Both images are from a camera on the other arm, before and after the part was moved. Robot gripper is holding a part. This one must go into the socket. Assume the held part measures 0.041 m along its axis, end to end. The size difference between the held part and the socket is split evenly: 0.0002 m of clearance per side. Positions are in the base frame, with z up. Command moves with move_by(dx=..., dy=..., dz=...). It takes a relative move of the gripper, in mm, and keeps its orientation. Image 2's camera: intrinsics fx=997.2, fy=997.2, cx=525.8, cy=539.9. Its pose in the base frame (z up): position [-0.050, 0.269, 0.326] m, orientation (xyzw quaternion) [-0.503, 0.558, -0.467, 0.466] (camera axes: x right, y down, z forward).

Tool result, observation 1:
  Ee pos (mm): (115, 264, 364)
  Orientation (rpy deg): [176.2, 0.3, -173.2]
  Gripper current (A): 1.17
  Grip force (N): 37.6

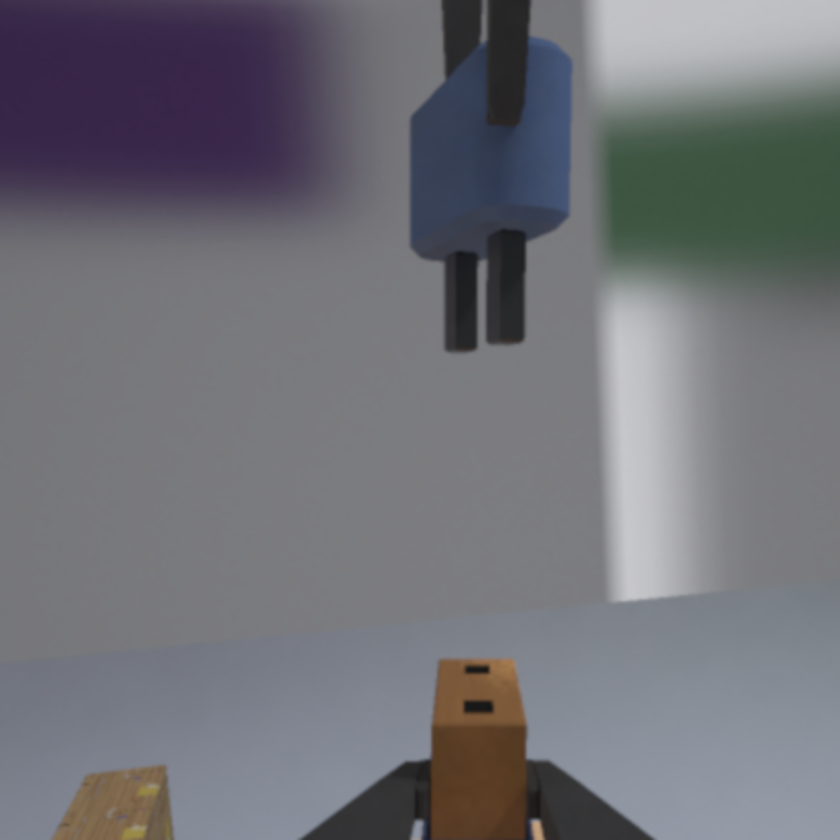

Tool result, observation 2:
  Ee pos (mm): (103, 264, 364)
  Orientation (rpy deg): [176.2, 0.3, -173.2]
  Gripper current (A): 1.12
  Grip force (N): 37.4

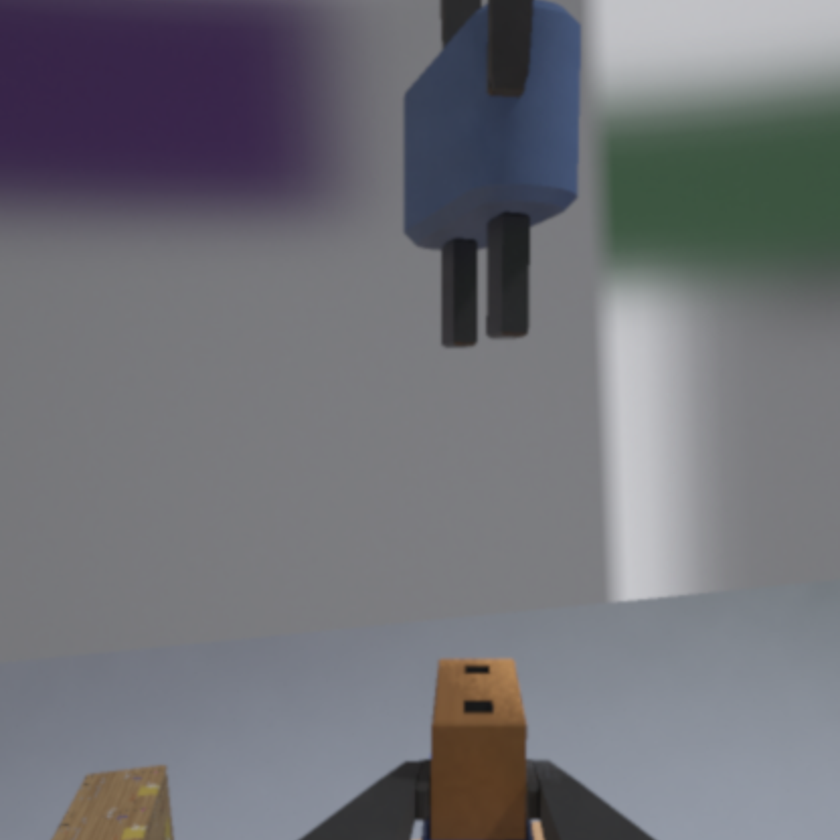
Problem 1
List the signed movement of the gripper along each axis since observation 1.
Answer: (-12, 0, 0)
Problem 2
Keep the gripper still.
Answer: move_by(dx=0, dy=0, dz=0)
